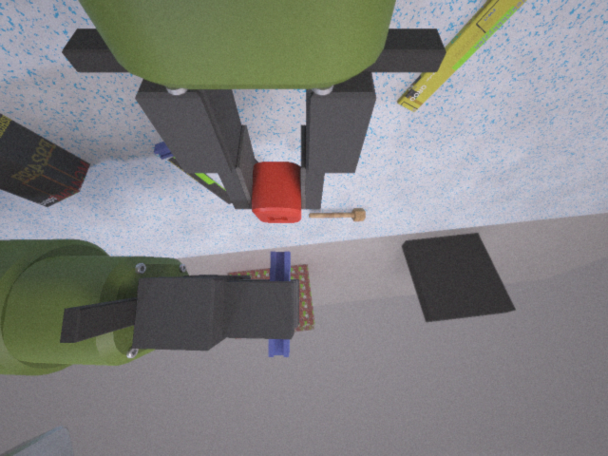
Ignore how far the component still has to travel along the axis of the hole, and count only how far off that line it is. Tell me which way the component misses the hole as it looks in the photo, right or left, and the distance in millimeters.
Right, 2 millimeters
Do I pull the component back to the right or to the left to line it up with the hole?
left
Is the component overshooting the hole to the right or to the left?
right
